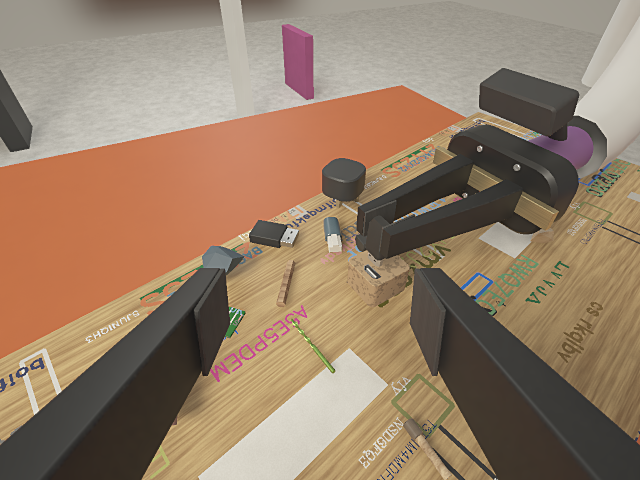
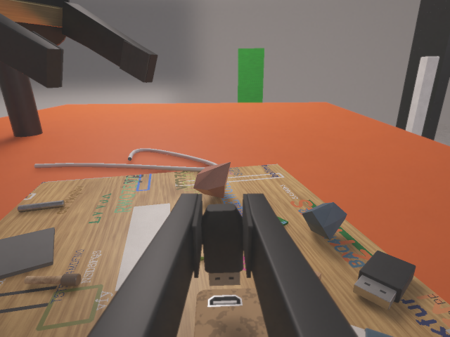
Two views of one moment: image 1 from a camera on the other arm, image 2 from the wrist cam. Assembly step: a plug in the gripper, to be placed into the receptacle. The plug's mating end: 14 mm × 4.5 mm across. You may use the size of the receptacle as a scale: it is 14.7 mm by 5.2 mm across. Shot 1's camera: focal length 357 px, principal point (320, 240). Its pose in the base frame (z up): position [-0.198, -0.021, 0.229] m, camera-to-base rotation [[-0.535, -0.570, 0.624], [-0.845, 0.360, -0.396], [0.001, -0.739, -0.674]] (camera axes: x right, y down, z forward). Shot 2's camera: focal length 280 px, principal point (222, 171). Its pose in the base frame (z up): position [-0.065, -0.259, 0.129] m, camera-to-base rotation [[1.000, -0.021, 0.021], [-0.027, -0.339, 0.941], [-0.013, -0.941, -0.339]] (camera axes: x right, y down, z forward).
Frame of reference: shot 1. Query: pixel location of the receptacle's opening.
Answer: (371, 272)
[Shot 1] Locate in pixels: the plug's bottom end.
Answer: (373, 260)
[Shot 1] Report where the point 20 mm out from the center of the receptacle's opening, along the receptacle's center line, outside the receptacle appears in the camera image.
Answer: (374, 253)
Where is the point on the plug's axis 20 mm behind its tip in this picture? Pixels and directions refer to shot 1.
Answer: (377, 241)
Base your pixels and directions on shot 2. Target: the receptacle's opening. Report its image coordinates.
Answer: (224, 300)
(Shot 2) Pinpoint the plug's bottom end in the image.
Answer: (224, 282)
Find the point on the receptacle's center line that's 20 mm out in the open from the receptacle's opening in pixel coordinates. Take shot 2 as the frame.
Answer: (224, 266)
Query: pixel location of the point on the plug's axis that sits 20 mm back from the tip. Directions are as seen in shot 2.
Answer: (223, 246)
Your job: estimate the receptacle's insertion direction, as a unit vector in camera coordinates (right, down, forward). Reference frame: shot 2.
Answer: [0.01, 0.94, 0.34]
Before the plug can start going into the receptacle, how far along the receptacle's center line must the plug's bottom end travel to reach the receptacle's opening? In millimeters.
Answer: 11.7 mm
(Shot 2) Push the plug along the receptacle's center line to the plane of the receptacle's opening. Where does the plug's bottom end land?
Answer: (225, 302)
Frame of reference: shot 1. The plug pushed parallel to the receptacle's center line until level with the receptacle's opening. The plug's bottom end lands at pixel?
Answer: (372, 271)
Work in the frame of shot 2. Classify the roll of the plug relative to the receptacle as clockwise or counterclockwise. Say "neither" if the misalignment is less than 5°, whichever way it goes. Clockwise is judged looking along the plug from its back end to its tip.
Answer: neither
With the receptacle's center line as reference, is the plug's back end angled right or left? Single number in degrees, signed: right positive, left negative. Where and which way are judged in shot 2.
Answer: -2
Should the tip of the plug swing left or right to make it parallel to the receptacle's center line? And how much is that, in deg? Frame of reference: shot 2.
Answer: 2° left
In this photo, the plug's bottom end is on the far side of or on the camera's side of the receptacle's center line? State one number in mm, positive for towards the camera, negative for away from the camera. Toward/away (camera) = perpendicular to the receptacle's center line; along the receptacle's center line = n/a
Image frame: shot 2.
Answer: 0.9
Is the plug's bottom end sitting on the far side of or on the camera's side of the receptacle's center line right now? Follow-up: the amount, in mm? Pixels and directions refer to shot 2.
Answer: 0.9 mm to the camera's side
